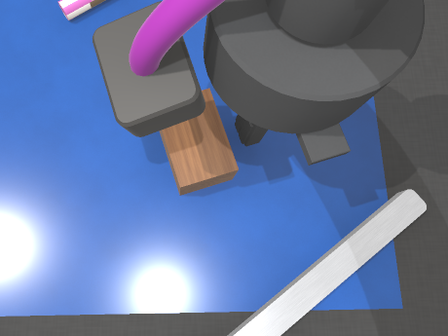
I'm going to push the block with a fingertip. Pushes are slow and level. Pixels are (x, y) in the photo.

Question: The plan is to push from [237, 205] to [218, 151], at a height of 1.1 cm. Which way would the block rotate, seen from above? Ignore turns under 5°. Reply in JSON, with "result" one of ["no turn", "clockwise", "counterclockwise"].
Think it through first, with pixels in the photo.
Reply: In the photo, it goes mostly up.
The center of mass is at [194, 143].
The push's line passes right of the center of mass.
Pushing up, right of the center of mass, turns it counterclockwise.
Answer: {"result": "counterclockwise"}
